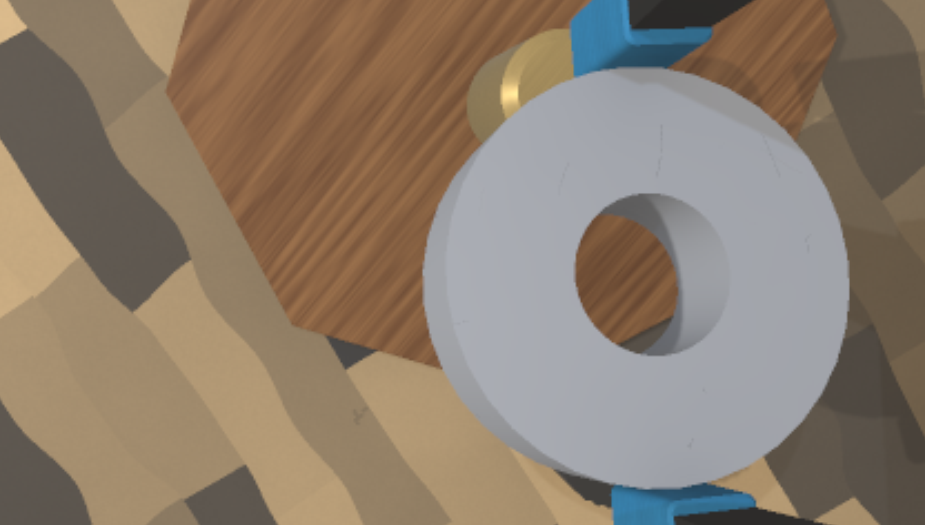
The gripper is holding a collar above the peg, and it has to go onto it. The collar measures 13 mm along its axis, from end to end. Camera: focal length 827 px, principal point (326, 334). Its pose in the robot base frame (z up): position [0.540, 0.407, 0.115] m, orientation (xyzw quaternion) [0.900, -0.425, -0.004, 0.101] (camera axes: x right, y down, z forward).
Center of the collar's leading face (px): (608, 286)
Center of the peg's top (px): (564, 90)
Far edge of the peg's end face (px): (611, 92)
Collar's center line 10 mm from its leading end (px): (642, 277)
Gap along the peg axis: 12.2 mm
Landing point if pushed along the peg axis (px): (576, 277)
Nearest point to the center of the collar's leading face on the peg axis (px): (596, 81)
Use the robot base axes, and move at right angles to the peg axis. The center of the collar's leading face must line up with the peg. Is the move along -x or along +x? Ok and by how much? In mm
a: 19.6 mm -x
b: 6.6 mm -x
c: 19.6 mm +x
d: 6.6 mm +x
c
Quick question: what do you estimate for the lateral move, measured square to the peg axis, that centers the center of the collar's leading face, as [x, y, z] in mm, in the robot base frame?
[19.6, 20.9, 0.0]
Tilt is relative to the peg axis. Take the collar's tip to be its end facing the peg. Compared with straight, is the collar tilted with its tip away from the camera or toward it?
It's tilted with its tip toward the camera.
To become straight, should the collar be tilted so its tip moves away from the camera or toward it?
It should be tilted so its tip moves away from the camera.
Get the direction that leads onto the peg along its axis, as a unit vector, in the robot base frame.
[0.00, 0.00, -1.00]
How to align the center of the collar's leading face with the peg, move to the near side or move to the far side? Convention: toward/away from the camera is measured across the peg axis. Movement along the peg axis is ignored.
Near side
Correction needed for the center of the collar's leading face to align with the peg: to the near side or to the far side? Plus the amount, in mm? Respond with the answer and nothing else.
4.1 mm to the near side
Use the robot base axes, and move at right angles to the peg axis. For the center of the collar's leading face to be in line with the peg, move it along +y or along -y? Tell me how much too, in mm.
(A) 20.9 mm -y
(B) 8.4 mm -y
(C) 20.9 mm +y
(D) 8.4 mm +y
C
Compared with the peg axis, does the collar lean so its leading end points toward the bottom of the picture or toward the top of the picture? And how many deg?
15 deg down
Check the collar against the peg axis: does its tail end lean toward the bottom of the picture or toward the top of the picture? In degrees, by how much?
15 deg up
